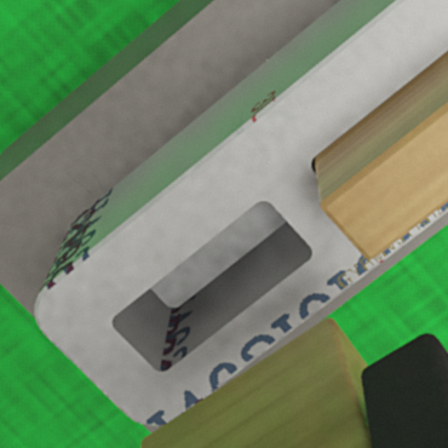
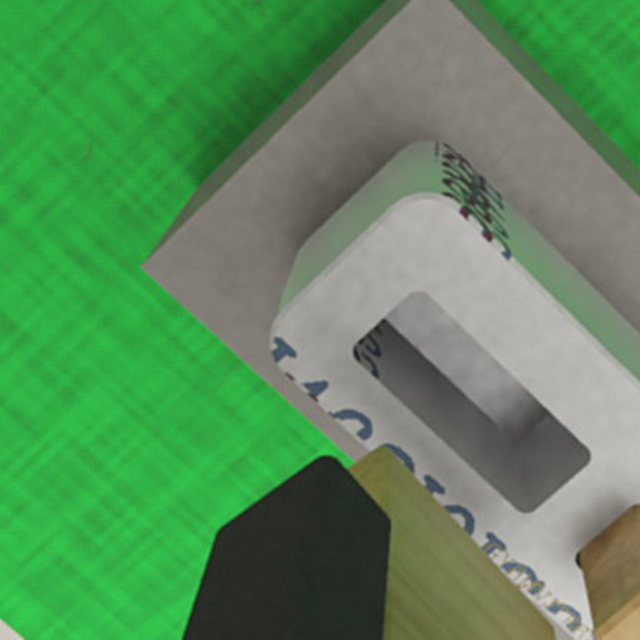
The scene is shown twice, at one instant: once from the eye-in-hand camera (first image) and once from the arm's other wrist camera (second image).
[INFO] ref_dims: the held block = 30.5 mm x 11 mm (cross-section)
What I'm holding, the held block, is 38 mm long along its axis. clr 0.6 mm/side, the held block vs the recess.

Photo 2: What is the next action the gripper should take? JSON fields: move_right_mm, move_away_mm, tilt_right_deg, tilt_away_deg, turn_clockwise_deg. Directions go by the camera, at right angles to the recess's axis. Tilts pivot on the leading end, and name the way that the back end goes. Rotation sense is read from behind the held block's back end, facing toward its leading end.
{"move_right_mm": 5.0, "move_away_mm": -7.4, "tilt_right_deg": -3, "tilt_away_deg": -4, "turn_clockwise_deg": -6}
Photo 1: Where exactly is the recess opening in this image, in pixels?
(211, 288)
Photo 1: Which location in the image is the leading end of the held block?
(256, 406)
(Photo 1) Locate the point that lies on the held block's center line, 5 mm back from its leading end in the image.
(259, 426)
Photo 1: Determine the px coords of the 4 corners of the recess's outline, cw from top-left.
(107, 321), (264, 196), (317, 254), (160, 375)
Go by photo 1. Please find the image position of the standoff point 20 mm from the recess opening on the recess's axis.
(203, 355)
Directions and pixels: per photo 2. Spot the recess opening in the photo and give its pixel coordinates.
(473, 404)
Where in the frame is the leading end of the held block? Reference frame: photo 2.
(432, 563)
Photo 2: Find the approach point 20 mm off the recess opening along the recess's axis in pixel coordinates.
(478, 482)
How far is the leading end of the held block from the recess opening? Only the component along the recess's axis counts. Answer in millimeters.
23.7 mm
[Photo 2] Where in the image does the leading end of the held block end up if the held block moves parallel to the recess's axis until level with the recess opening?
(434, 460)
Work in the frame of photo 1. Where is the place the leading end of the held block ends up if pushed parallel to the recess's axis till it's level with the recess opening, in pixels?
(258, 320)
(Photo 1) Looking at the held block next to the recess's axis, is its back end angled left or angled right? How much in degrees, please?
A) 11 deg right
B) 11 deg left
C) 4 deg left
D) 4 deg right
D
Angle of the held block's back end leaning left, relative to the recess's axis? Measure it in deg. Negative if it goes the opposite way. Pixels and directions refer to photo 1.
-4
